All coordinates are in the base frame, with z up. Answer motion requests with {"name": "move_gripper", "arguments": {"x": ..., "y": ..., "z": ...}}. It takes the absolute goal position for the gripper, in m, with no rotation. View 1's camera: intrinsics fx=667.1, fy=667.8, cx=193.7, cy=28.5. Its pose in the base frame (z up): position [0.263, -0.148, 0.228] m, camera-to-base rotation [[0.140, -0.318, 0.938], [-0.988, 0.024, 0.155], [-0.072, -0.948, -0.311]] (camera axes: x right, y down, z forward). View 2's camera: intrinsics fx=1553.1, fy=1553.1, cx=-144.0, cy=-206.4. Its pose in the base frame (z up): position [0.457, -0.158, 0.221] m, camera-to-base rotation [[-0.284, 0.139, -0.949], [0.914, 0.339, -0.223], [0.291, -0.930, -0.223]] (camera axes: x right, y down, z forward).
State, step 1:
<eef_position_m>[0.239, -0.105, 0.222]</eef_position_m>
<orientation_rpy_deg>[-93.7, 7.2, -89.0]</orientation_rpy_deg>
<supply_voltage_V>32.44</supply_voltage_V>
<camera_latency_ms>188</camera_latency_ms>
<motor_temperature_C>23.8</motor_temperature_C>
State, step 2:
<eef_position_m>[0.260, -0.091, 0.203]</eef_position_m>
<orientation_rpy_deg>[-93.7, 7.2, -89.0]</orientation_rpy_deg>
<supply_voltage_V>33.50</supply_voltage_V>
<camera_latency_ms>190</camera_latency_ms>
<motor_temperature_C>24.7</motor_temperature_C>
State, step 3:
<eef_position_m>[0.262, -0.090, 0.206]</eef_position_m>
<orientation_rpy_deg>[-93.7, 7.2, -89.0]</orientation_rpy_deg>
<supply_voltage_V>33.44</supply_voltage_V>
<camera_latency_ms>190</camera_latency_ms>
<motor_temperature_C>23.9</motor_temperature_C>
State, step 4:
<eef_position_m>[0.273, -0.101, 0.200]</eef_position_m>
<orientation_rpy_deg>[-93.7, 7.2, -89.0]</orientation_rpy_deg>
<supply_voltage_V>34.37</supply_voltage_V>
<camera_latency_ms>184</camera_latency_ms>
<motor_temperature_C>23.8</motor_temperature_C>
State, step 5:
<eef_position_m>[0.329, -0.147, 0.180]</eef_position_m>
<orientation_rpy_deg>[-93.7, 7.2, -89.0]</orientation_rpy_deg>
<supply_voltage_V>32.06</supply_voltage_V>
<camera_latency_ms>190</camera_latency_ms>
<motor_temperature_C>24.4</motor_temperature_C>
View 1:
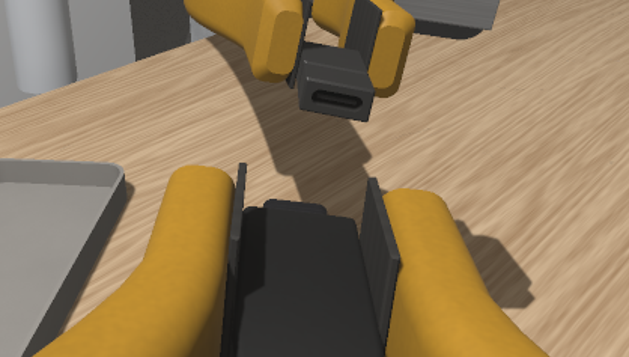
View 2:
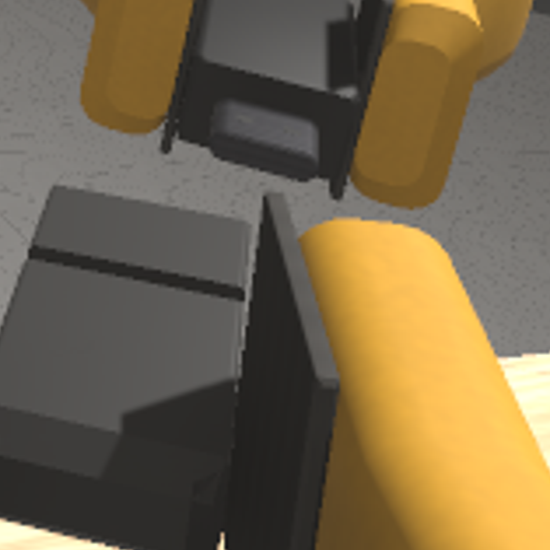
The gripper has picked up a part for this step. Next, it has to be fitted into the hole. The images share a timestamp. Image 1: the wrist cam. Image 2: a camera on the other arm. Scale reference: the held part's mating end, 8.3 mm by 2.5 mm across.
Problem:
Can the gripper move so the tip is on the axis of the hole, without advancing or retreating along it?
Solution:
{"name": "move_gripper", "arguments": {"x": 0.329, "y": -0.155, "z": 0.184}}
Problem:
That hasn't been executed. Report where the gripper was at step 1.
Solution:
[0.239, -0.105, 0.222]
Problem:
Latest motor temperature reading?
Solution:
24.4 C
